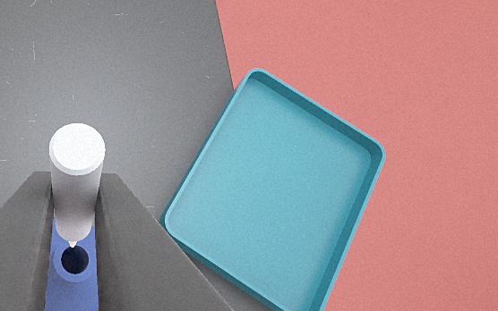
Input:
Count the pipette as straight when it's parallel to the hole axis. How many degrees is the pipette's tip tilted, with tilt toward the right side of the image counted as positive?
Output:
6°
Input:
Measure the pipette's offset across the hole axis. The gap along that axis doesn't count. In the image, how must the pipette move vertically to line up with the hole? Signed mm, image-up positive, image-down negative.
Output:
-5.3 mm
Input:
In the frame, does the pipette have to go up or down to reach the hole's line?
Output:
It has to go down in the frame.
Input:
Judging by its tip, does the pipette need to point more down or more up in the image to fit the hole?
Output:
up
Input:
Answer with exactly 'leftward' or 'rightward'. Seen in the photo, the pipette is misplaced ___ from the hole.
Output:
leftward
